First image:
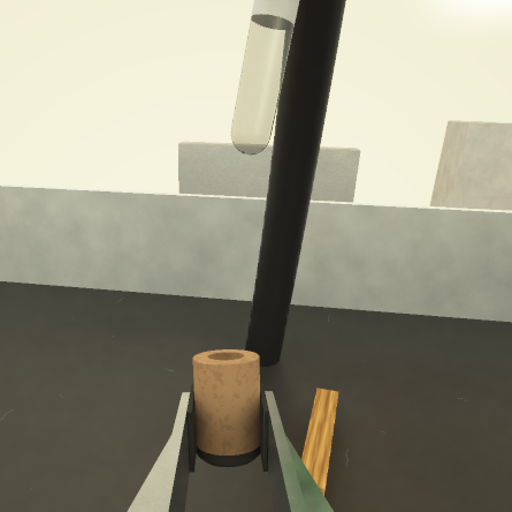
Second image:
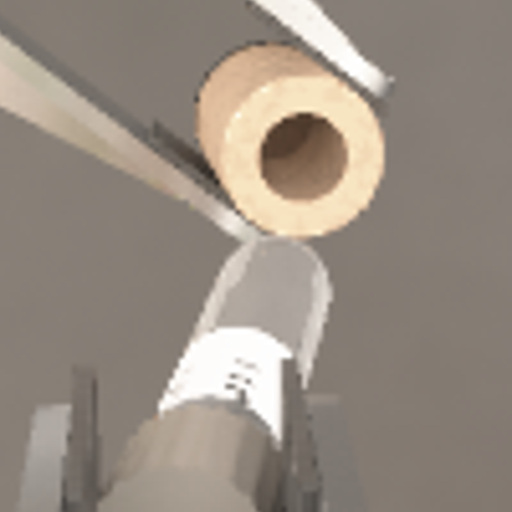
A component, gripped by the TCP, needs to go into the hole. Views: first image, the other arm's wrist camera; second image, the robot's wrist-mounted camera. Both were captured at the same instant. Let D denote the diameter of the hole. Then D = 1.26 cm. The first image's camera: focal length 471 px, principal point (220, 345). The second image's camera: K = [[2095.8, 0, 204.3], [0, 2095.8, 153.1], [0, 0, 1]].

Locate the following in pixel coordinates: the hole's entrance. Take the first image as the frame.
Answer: (226, 356)
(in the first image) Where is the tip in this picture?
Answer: (246, 154)
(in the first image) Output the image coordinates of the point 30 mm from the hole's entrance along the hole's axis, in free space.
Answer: (223, 266)
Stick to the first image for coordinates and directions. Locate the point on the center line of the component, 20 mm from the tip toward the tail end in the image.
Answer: (261, 77)
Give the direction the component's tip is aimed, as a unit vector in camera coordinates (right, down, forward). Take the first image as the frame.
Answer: [-0.19, 0.92, 0.35]
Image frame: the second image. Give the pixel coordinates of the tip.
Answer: (280, 273)
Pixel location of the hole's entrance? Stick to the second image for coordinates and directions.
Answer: (303, 157)
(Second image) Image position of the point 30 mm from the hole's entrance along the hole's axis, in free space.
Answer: (342, 205)
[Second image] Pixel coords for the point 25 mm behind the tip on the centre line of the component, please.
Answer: (250, 356)
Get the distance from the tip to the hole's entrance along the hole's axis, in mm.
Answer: 62.4
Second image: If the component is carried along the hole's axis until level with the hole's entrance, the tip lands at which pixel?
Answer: (210, 160)
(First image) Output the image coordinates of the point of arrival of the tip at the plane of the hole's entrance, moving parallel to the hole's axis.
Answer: (250, 362)
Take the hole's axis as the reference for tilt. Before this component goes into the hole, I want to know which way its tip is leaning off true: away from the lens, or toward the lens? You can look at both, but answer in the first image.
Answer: Away from the lens
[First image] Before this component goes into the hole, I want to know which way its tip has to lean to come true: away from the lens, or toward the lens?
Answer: Toward the lens
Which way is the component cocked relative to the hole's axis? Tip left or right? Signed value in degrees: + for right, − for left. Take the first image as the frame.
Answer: -13
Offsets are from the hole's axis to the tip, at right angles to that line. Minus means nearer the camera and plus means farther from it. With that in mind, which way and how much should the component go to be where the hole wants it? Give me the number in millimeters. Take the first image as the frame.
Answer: +9.8 mm
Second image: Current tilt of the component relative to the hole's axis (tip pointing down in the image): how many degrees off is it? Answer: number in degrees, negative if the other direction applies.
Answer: -4
